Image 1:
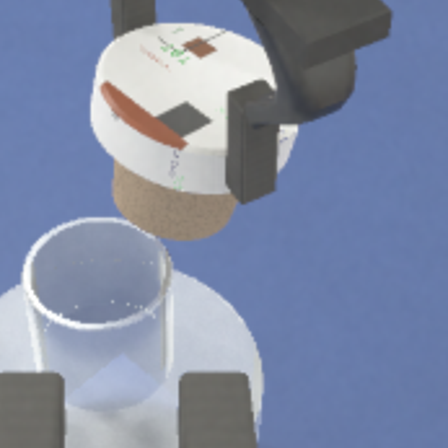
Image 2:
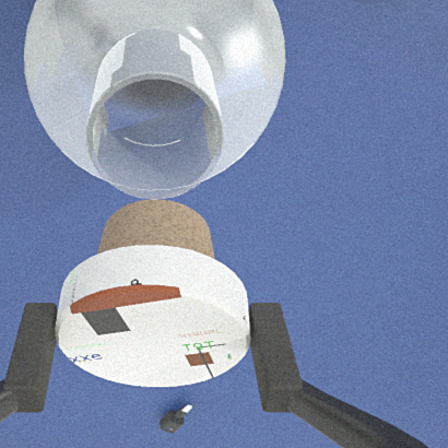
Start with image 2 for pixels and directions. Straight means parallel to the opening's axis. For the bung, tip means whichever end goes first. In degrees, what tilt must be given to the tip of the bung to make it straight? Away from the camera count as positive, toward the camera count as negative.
+11°
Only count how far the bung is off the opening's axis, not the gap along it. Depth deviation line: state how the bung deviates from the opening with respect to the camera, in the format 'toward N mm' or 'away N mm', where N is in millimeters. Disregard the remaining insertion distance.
away 21.1 mm
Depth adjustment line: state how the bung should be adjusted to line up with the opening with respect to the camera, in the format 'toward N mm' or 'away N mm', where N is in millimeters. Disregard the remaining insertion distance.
toward 21.1 mm
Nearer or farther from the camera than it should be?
farther
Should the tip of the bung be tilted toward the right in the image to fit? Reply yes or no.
no
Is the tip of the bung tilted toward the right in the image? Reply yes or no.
yes
